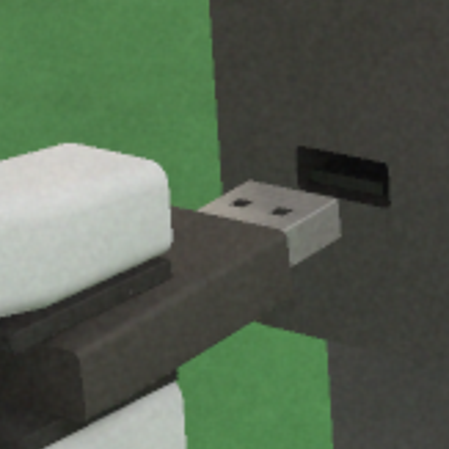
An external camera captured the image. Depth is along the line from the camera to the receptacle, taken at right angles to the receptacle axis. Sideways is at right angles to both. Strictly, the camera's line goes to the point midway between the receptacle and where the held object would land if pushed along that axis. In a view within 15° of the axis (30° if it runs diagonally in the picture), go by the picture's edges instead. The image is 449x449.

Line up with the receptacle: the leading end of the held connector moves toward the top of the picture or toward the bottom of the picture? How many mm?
0.8 mm up

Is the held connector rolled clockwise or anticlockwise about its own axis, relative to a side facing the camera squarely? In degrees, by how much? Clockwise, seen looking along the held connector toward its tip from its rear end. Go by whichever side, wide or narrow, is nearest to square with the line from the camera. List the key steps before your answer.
Across its tip, its midline runs from [293, 188] to [297, 227]
Square to the camera, that would run from [284, 189] to [306, 226]
So it's rolled about 33° clockwise
=> 33° clockwise

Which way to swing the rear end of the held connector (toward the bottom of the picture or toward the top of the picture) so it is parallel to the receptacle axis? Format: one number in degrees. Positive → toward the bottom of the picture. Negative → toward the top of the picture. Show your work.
Tip at [295, 208]
30 mm back along its center line: [115, 313]
If it were straight, that would be at [109, 297]
The difference has a component of 17.1 px toward the bottom of the picture
At about 10.04 px/mm, that's 17.1 / 10.04 = 1.7 mm
Its rear end leans asin(1.7 / 30) = 3° that way, so its tip points toward the top of the picture
=> -3

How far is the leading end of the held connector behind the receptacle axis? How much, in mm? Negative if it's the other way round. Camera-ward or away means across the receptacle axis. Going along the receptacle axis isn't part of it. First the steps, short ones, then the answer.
Tip at [295, 208], receptacle at [342, 176]
Gap along the axis ≈ 9.5 mm
Pushed straight in, it lands at [350, 181]
Its miss has a component of 4.6 px toward the viewer
Scale that way ≈ 6.81 px/mm
Offset = 4.6 / 6.81 = 0.7 mm
=> -0.7

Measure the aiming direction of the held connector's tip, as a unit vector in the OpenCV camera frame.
[0.63, -0.27, 0.73]

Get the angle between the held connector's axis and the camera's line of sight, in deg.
44

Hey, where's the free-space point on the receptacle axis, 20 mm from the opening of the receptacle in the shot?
[225, 232]
